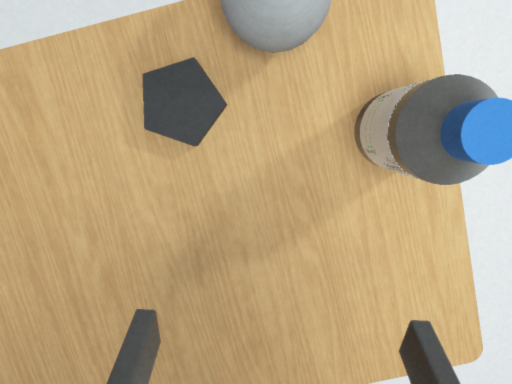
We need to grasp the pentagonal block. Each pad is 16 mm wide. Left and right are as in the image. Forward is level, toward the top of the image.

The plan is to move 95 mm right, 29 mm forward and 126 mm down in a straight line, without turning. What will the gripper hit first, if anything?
Nothing
